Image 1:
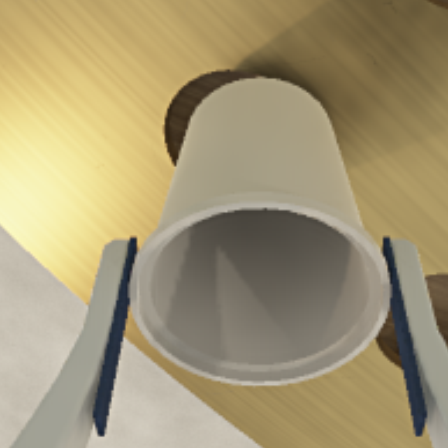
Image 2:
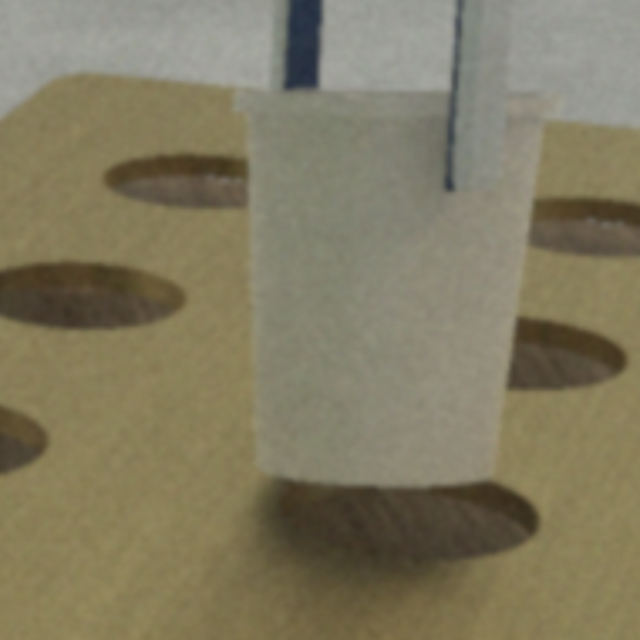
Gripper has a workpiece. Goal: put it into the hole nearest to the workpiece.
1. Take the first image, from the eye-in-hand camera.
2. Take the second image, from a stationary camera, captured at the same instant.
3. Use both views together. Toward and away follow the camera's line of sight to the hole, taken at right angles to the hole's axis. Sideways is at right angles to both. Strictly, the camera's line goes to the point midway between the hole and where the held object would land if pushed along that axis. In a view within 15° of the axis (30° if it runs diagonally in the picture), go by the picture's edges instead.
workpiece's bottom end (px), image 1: [260, 142]
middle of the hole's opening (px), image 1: [237, 141]
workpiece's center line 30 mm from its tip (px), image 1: [260, 255]
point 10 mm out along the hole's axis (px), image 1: [222, 168]
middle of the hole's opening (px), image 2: [409, 510]
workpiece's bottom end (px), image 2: [373, 469]
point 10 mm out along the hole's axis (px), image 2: [419, 423]
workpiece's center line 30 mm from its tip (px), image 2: [390, 188]
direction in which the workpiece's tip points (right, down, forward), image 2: [0.00, 0.97, 0.24]
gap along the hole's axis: 3.2 mm
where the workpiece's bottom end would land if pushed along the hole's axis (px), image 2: [370, 497]
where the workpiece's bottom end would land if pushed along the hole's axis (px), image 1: [264, 134]
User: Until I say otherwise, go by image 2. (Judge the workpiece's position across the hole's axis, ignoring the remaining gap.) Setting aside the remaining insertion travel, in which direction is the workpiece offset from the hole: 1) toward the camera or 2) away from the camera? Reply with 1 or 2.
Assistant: 2
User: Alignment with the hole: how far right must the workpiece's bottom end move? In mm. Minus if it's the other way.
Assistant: 4.3
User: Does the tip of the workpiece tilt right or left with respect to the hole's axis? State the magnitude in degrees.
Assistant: right, 3°
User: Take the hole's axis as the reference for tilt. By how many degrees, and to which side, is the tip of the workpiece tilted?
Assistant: 3° to the right
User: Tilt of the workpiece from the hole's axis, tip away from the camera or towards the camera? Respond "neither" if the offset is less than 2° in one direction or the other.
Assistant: towards
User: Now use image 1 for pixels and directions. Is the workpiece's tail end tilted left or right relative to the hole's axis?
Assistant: right
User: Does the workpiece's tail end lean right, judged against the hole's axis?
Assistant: yes
